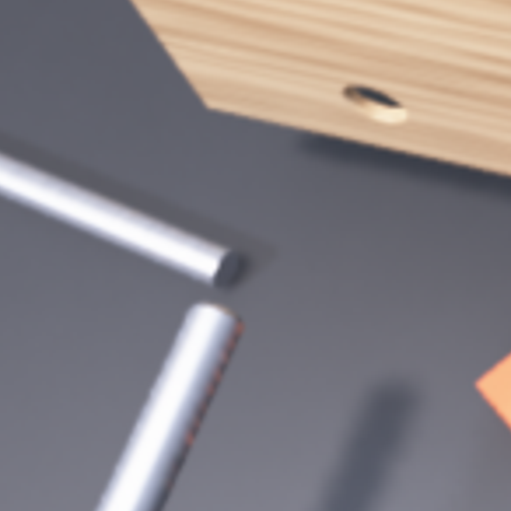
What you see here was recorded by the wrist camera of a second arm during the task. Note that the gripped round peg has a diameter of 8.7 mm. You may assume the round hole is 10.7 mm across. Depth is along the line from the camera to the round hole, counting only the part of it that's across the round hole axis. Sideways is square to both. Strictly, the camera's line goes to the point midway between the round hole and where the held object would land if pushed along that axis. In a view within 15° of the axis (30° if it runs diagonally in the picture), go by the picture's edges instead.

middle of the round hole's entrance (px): (374, 103)
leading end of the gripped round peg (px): (220, 311)
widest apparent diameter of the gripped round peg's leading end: 42 px
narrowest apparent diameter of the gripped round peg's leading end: 9 px
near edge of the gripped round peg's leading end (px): (222, 307)
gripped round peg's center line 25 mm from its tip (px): (150, 464)
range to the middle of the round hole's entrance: 28.3 cm
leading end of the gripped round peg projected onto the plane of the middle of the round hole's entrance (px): (329, 86)

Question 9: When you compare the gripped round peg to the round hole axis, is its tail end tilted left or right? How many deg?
right, 1°
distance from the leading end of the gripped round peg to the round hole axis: 8.0 mm
